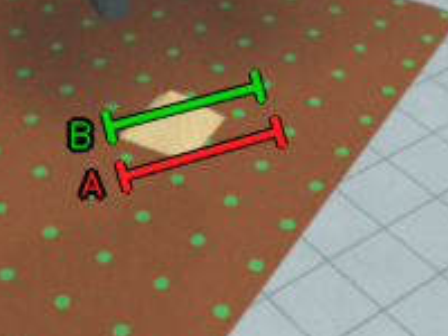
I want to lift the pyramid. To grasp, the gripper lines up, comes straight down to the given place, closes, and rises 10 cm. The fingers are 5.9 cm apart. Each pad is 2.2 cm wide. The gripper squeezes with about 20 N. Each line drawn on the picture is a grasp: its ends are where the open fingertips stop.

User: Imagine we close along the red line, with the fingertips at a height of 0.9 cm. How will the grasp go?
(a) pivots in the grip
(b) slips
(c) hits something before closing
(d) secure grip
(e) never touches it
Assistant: e
